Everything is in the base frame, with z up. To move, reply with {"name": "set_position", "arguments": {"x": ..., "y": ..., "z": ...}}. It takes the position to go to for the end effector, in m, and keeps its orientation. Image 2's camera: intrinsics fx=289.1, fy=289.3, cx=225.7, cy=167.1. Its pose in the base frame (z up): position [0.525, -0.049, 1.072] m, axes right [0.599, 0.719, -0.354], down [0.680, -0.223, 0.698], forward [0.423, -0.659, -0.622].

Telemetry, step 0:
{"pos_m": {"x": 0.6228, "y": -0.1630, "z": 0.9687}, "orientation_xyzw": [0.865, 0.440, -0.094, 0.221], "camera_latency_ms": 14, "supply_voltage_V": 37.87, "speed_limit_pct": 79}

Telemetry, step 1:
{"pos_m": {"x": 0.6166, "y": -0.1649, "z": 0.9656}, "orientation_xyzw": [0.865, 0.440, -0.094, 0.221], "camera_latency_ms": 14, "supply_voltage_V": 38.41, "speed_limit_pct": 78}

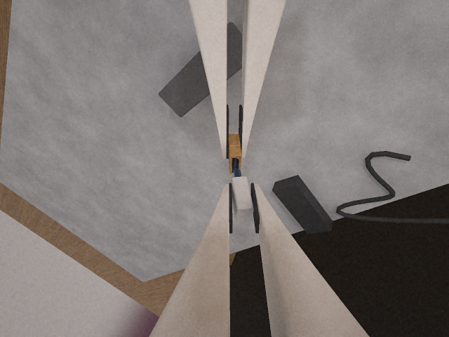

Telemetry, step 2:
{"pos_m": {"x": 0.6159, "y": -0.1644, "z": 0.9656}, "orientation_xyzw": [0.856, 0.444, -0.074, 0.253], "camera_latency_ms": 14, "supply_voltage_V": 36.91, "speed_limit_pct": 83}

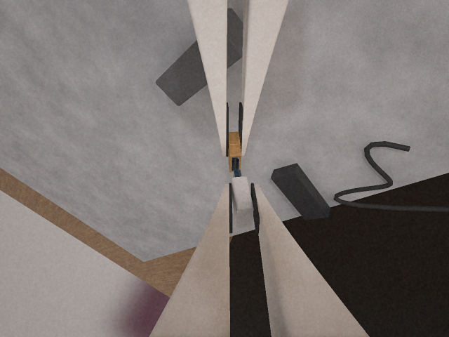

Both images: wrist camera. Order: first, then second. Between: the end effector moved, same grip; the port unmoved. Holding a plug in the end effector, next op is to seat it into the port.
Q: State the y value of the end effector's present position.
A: -0.1644 m

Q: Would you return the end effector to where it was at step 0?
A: {"name": "set_position", "arguments": {"x": 0.6228, "y": -0.1630, "z": 0.9687}}
